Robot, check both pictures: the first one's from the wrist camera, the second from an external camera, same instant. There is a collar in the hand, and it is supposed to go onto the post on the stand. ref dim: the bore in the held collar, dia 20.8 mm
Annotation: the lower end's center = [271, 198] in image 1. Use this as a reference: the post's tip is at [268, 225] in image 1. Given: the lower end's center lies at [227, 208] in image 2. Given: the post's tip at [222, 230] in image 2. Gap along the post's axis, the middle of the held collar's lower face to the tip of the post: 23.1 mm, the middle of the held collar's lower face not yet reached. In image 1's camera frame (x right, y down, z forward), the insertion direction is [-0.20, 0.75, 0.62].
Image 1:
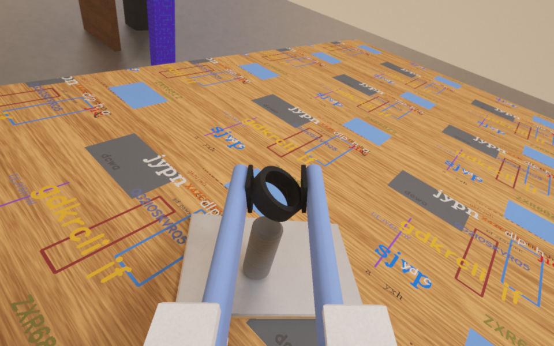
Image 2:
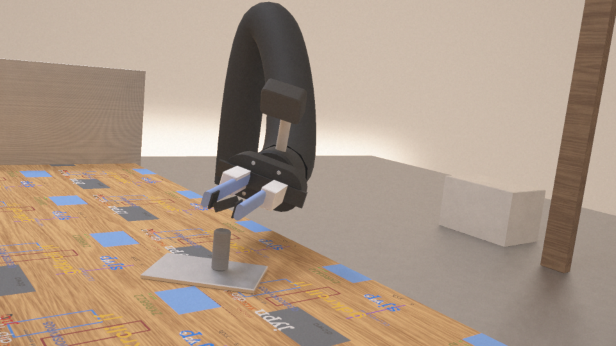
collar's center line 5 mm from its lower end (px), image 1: [277, 193]
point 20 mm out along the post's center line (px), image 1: [275, 200]
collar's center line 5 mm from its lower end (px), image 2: [226, 203]
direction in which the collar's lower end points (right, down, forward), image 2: [0.32, 0.95, 0.01]
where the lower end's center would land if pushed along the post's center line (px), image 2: [226, 229]
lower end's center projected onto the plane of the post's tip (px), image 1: [263, 228]
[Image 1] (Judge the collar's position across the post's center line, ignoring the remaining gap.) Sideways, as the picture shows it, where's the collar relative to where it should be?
Too far left
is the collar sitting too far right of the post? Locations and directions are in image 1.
no
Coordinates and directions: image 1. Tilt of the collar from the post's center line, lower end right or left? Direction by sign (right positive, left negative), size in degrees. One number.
-25
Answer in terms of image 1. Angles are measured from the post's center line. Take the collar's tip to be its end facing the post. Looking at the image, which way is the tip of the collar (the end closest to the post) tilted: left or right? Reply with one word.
left
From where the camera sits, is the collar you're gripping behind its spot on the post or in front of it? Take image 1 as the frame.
In front
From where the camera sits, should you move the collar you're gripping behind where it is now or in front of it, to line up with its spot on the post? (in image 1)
Behind
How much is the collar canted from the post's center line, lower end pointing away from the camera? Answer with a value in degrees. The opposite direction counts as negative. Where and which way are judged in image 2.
-12
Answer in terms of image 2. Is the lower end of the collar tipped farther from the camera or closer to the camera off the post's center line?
closer
